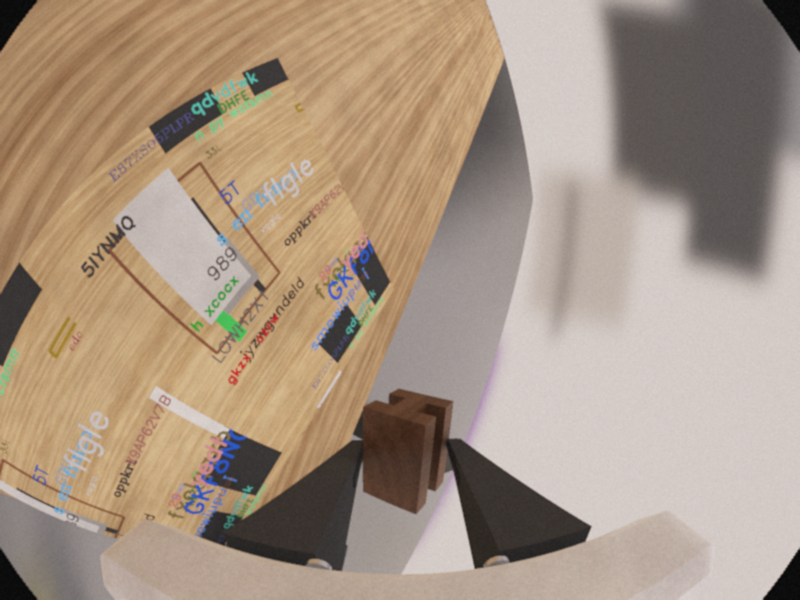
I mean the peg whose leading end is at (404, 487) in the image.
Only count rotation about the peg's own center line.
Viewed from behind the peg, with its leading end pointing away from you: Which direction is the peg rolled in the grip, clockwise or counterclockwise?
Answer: clockwise
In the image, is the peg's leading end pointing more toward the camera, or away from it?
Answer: away
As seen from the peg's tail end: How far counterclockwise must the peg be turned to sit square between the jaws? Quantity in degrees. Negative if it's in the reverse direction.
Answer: 30.2
